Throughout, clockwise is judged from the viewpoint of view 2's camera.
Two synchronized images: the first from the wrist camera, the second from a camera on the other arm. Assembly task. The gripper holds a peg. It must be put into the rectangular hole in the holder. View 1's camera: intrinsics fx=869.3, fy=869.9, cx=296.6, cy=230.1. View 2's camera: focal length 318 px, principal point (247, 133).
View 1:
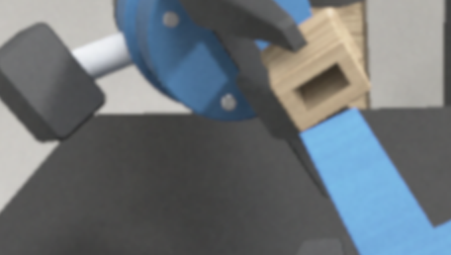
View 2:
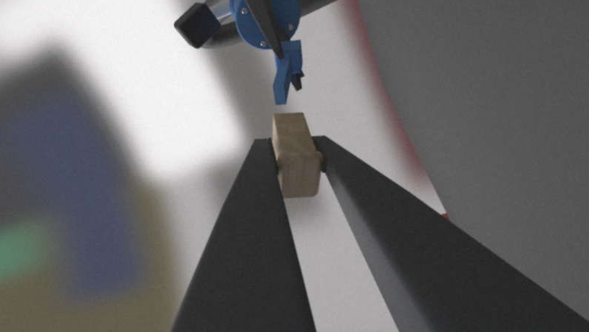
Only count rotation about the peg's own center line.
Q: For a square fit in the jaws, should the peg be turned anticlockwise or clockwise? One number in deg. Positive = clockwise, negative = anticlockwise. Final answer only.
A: -19
